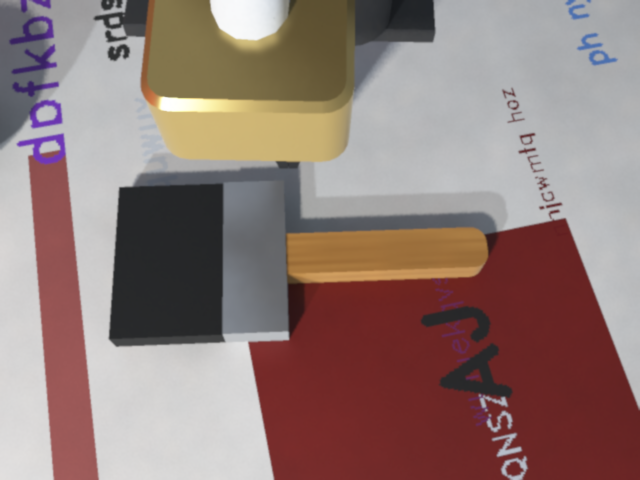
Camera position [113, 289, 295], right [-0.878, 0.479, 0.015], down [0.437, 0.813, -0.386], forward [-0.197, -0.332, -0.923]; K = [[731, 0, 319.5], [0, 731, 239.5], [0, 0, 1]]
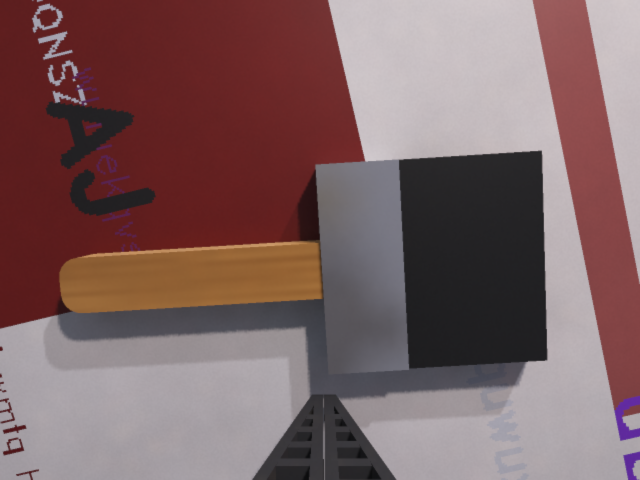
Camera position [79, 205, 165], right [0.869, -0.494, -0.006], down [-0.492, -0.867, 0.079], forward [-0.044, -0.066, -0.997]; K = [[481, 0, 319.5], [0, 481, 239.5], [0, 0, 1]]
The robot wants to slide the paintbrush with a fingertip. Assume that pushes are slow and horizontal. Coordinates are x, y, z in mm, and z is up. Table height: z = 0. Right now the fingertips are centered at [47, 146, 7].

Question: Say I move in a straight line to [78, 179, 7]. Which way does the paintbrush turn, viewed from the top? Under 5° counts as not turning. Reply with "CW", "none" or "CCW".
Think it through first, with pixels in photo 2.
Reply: The push goes from [323, 400] to [357, 272].
In photo 2, it goes mostly up.
The center of mass is at [356, 266].
The push's line passes through the center of mass.
Pushing up, through the center of mass, slides it with almost no turn.
Answer: none

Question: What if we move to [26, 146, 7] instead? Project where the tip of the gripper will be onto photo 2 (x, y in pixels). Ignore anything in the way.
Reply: [270, 429]

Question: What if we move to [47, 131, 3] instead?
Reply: [345, 432]
